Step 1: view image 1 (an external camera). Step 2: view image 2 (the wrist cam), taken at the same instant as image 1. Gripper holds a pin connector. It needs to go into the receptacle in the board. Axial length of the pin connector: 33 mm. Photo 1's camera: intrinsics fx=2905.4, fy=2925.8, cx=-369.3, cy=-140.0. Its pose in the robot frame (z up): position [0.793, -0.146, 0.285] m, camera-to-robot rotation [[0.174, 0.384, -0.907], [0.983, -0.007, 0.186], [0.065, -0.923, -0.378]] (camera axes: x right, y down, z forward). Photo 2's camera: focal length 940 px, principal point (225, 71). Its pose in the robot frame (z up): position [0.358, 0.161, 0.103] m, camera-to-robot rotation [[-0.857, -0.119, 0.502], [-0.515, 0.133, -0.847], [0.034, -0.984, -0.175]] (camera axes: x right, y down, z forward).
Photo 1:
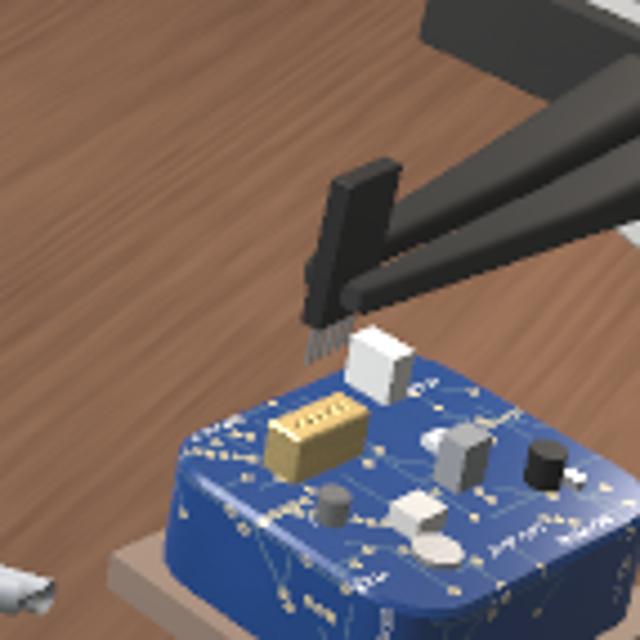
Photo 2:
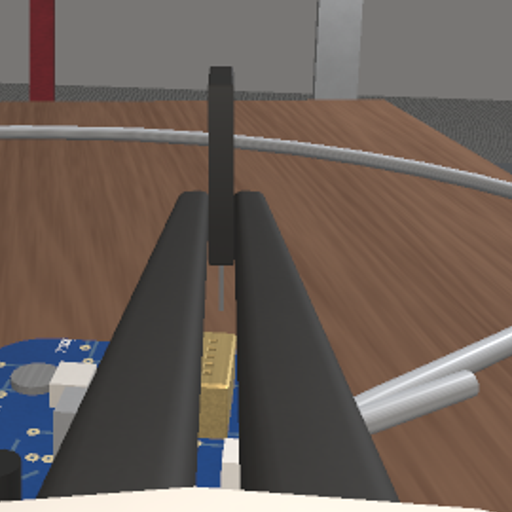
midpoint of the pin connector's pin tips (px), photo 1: (326, 354)
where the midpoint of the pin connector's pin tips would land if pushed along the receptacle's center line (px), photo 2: (219, 359)
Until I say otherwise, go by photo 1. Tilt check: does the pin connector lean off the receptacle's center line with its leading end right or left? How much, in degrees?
2° left
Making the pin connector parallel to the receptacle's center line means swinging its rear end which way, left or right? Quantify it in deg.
2° left
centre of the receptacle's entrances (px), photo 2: (210, 356)
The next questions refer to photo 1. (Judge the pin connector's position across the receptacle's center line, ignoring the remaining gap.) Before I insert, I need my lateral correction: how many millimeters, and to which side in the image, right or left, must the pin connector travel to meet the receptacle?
0.8 mm, right
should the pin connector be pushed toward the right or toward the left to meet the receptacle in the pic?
toward the right
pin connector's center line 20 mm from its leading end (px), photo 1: (351, 244)
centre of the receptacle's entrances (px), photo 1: (320, 415)
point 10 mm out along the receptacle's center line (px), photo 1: (330, 361)
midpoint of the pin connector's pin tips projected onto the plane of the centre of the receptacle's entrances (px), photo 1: (316, 409)
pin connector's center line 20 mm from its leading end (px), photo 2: (221, 164)
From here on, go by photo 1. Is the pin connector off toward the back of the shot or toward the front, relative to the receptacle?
Toward the back
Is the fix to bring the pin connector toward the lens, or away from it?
Toward the lens, 1.3 mm.
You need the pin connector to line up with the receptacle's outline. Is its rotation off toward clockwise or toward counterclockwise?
It's off toward counterclockwise.
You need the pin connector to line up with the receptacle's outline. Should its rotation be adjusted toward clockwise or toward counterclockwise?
It should be adjusted toward clockwise.
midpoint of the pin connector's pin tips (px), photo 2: (221, 294)
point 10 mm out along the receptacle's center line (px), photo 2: (212, 293)
